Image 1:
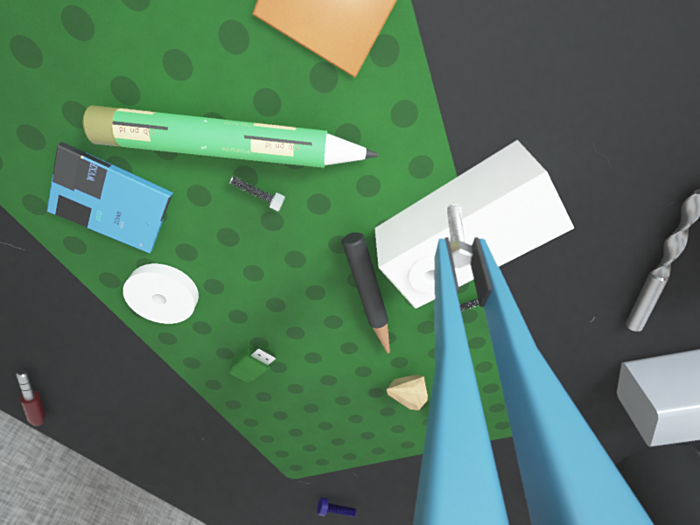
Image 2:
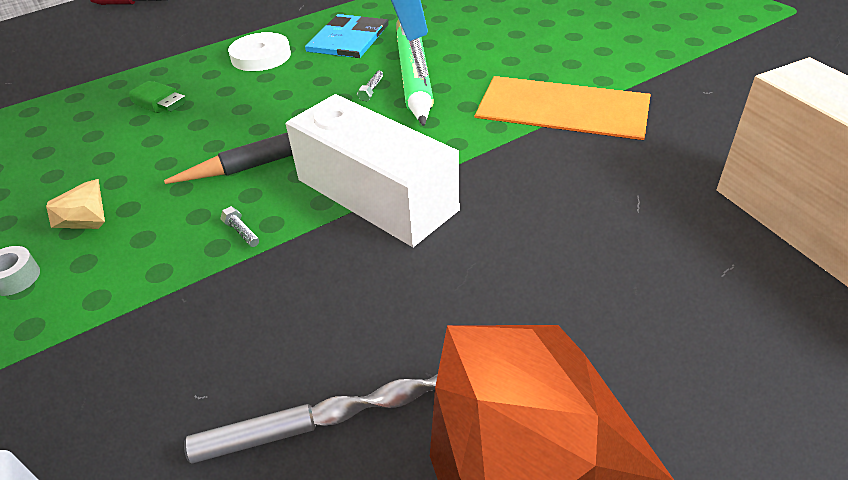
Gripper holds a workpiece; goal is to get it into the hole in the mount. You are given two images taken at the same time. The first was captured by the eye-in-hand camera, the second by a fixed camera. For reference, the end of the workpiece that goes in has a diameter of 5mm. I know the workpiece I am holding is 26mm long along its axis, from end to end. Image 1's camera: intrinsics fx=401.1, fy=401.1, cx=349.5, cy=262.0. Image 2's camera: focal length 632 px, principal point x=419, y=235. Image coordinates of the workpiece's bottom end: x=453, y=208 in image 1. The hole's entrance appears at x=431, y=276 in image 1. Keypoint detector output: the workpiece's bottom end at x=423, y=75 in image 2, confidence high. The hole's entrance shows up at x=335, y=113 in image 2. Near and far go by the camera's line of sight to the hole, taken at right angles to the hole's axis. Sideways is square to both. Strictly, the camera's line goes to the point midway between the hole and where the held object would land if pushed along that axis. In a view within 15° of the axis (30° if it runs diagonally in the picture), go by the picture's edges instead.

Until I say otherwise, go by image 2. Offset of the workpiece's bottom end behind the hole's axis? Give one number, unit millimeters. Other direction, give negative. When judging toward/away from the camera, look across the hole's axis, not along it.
3.1
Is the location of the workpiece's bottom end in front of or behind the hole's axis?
Behind
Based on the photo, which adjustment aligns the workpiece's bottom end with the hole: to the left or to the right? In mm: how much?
Left, 42.4 mm
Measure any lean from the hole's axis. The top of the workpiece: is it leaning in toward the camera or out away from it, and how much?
Out away from the camera, 5 degrees
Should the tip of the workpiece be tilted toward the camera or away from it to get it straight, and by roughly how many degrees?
Away from the camera, 5°
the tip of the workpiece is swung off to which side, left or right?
right
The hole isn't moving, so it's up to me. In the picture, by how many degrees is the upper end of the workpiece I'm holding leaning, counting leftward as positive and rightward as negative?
10°
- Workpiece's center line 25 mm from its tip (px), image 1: x=459, y=257
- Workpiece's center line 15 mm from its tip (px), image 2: x=415, y=45
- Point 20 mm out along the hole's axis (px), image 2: x=328, y=74
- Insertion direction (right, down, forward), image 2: [0.05, 0.73, 0.68]
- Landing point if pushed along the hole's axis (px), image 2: x=424, y=100
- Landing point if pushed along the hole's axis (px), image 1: x=446, y=192
